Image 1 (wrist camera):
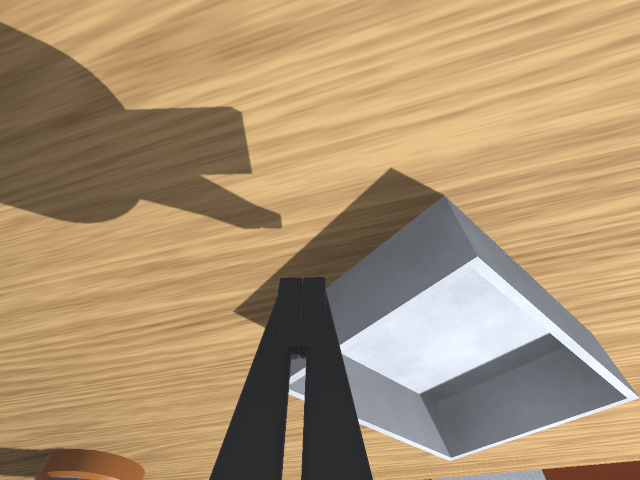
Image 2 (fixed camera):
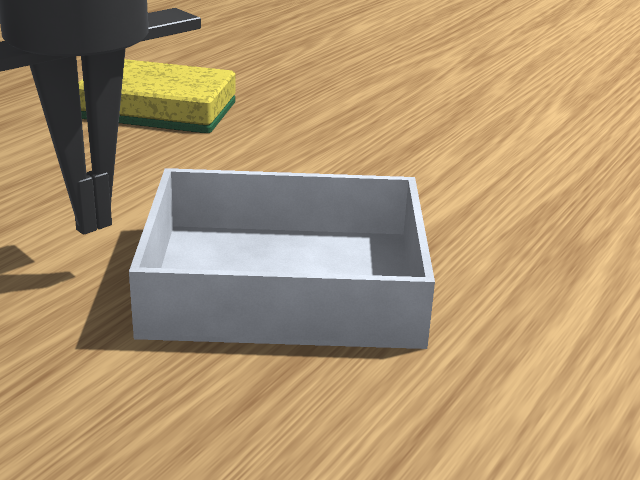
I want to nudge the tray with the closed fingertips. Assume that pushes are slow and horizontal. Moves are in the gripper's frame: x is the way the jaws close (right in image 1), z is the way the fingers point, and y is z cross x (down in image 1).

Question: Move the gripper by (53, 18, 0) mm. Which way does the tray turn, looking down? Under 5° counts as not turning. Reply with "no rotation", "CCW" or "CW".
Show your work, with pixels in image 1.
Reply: The push goes from (303, 283) to (433, 310).
In image 1, it goes mostly right.
The center of mass is at (444, 347). Projected to the push's height, it's at (453, 375).
The push's line passes above the center of mass.
Pushing right, above the center of mass, turns it clockwise.
Answer: CW
